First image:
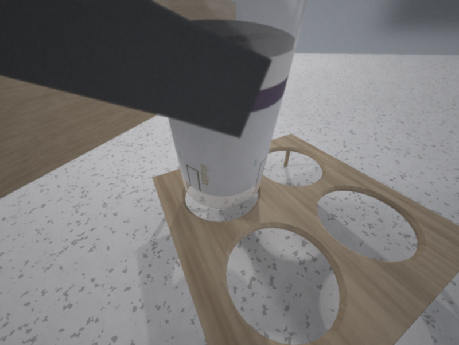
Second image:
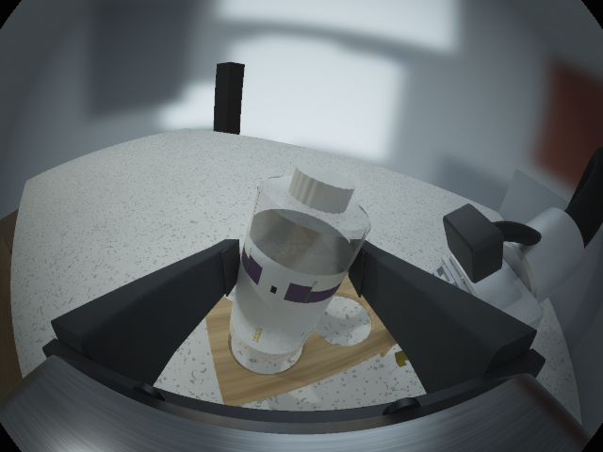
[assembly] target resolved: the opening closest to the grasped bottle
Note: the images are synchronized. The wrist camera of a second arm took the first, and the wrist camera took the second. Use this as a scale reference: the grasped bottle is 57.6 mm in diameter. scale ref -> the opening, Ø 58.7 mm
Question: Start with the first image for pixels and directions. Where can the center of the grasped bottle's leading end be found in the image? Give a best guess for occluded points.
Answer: (222, 177)
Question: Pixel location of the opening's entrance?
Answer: (221, 190)
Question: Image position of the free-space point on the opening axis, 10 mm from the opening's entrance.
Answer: (220, 180)
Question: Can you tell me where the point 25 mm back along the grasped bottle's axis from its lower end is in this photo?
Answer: (222, 152)
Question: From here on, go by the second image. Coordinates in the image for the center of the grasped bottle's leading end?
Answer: (266, 330)
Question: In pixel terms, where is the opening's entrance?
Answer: (266, 340)
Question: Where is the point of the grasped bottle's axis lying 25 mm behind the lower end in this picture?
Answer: (274, 312)
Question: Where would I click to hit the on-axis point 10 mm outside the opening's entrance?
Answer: (266, 334)
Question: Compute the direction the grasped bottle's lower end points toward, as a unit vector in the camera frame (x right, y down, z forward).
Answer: [-0.31, 0.83, 0.46]
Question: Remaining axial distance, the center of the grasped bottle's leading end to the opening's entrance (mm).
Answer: 13.2 mm
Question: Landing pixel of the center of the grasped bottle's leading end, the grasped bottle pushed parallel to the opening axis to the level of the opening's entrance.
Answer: (266, 338)
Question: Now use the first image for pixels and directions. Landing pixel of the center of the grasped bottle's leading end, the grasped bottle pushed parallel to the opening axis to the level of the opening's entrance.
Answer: (223, 189)
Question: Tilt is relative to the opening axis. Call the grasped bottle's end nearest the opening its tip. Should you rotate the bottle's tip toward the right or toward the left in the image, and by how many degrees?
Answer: Toward the right, 3°
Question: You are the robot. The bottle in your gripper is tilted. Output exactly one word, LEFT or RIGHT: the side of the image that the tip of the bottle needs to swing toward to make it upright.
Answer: RIGHT
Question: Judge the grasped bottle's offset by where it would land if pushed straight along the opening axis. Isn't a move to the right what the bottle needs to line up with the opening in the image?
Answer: No
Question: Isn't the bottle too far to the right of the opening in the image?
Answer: Yes
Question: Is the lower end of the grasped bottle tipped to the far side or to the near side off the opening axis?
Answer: far side
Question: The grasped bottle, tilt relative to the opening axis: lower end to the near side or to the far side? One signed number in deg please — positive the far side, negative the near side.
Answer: 11
